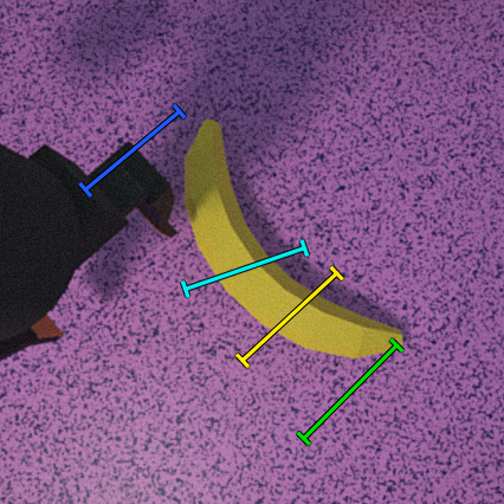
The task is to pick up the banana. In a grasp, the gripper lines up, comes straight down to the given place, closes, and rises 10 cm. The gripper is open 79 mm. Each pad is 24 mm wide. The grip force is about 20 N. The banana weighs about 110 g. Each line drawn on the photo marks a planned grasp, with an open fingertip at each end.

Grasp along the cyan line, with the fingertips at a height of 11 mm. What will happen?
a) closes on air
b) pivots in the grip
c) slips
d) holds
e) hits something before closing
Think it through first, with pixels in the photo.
Open fingertips: (185, 289) and (304, 248)
Way in: clear.
The fingers overlap it by 18 mm from their tips.
Width at the pads: 43 mm
Once gripped, the pads press on it about 5° from head-on.
Weight: about 110 g
Center of mass: (260, 260), 11 mm horizontally from the middle of where it's gripped
The pads can hold that.
Answer: d
